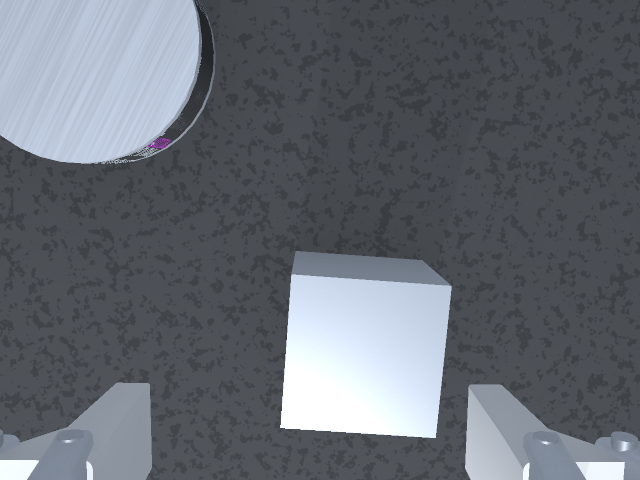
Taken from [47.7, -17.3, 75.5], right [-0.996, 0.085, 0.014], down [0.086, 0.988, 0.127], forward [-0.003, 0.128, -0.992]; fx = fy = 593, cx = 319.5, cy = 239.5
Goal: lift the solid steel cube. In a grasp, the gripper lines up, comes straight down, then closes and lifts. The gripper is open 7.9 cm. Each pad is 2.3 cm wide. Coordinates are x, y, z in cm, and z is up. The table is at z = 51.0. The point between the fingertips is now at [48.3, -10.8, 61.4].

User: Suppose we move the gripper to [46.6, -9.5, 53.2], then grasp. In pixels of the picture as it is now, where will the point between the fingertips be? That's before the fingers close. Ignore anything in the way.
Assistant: [356, 362]

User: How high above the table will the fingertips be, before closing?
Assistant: 2.2 cm

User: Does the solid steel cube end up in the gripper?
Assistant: Yes
